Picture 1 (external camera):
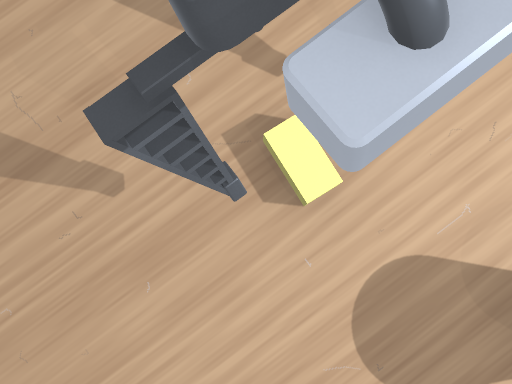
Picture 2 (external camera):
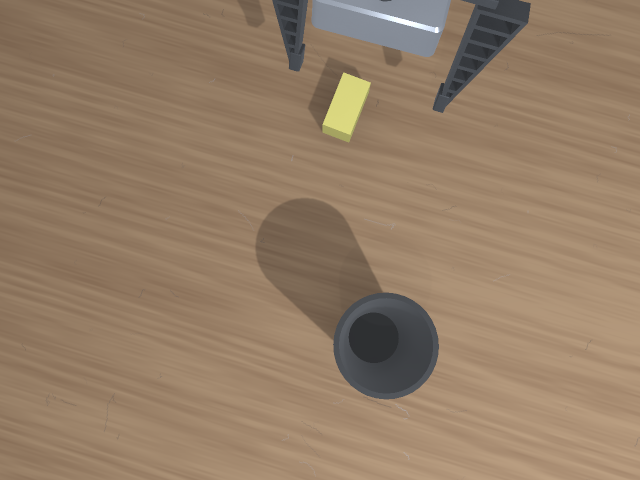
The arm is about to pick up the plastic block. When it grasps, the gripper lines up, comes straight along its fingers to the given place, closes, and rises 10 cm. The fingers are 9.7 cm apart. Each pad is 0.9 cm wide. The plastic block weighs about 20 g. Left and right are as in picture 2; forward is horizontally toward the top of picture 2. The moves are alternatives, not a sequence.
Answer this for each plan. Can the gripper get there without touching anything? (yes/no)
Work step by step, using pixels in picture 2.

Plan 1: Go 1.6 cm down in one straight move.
Path of the gripper's tip: (367, 85) to (365, 92)
Height above the table: 5.9 cm to 4.3 cm
Nothing is in the way.
Answer: yes

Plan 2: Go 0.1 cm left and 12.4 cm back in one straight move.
Path of the gripper's tip: (367, 85) to (367, 261)
Height above the table: 5.9 cm to 5.9 cm
Nothing is in the way.
Answer: yes

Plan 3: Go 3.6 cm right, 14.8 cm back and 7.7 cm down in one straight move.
Path of the gripper's tip: (367, 85) to (406, 297)
Height above the table: 5.9 cm to -1.9 cm
After 12.5 cm, a finger hits the table at (467, 259).
Answer: no

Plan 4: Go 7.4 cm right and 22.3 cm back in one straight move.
Path of the gripper's tip: (367, 85) to (480, 408)
Height above the table: 5.9 cm to 5.9 cm
After 16.9 cm, a finger hits the cup at (375, 300).
Answer: no

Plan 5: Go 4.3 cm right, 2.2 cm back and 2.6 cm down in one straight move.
Path of the gripper's tip: (367, 85) to (422, 125)
Height above the table: 5.9 cm to 3.3 cm
Nothing is in the way.
Answer: yes
